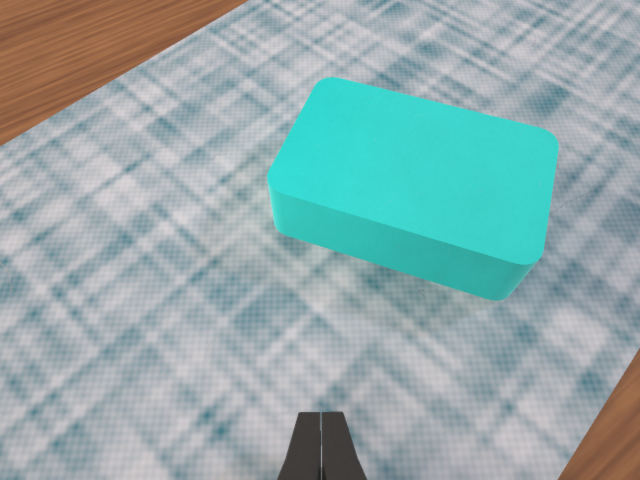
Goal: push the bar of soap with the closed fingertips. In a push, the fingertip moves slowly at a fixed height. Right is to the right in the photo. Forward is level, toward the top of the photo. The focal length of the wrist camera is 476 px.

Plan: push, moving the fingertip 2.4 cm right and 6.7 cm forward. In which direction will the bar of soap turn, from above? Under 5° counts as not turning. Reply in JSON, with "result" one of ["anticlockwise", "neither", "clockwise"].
{"result": "neither"}
